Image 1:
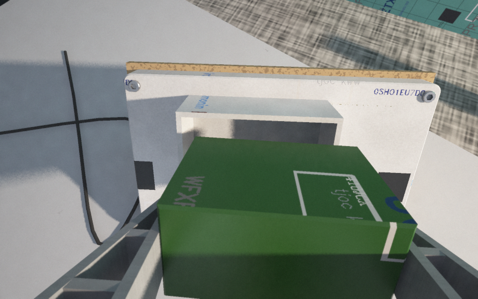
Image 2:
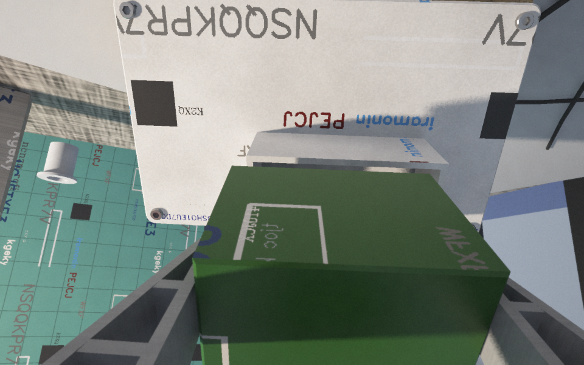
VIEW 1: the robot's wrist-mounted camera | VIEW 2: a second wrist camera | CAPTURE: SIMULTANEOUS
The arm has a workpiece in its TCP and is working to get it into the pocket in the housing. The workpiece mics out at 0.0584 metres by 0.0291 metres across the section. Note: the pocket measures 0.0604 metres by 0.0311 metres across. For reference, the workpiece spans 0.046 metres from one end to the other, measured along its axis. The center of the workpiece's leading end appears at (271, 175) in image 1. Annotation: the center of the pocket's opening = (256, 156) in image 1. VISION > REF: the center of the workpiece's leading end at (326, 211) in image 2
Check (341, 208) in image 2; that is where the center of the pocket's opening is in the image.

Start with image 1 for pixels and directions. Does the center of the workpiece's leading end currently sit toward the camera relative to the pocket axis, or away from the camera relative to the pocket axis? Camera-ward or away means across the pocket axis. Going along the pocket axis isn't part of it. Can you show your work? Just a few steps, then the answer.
Image 1: leading end at (271, 175), pocket at (256, 156)
Image 2: leading end at (326, 211), pocket at (341, 208)
Let g be the gap along the axis, d the offset away from image 1's camera, and s the offset to the right in image 1
s ≈ 5.4 mm
In image 1 it looks 7.6 mm out along the axis: 0.43 g + 0.9 d - 0.05 s = 7.6
In image 2 it looks 0.2 mm out along the axis: 0.48 g - 0.87 d - 0.1 s = 0.2
Solving: g = 9.3 mm, d = 4.3 mm
Answer: Away
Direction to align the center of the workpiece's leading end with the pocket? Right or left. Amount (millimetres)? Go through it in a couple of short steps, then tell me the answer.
Leading end at (271, 175), pocket at (256, 156)
Gap along the axis ≈ 9.2 mm
Pushed straight in, it lands at (270, 164)
Its miss has a component of 13.2 px right
Scale that way ≈ 2.44 px/mm
Offset = 13.2 / 2.44 = 5.4 mm
Answer: Left, 5.4 mm
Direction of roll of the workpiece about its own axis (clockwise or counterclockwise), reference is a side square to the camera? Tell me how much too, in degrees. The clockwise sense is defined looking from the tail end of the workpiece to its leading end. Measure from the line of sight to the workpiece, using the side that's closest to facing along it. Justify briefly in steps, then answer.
Across its leading end, its midline runs from (198, 170) to (346, 181)
Square to the camera, that would run from (199, 180) to (348, 171)
So it's rolled about 8° clockwise
Answer: Clockwise, 8 degrees
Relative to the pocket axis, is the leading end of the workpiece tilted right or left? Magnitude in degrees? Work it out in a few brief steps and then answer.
Leading end at (271, 175)
30 mm back along its center line: (275, 224)
If it were straight, that would be at (277, 226)
The difference has a component of 2.7 px left
At about 3.45 px/mm, that's 2.7 / 3.45 = 0.8 mm
Its tail end leans asin(0.8 / 30) = 2° that way, so its leading end points right
Answer: Right, 2 degrees
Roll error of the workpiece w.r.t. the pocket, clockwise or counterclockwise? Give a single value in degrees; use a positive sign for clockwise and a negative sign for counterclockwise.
1
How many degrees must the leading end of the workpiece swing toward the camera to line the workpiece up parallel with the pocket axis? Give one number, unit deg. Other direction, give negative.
1
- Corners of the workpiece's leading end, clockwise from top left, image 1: (198, 137), (354, 147), (340, 211), (198, 200)
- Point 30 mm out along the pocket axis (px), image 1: (257, 197)
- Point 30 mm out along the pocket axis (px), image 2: (351, 261)
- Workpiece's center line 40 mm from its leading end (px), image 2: (340, 304)
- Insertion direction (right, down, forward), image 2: [0.05, -0.41, 0.91]
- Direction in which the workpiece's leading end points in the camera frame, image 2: [0.02, -0.43, 0.90]
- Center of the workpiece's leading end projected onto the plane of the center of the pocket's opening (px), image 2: (325, 198)
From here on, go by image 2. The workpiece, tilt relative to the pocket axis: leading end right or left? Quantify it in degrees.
Left, 1 degree
